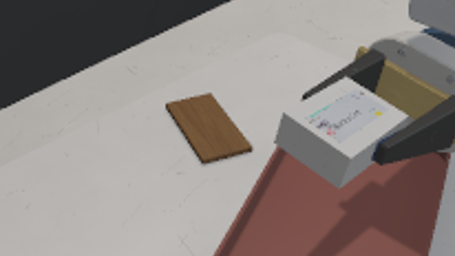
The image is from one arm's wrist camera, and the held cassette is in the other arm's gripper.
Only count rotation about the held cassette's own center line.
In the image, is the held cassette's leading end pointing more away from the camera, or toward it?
toward
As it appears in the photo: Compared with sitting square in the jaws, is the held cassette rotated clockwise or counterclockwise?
clockwise
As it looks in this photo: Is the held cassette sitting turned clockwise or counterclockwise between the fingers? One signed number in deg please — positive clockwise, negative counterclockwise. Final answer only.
+4.2
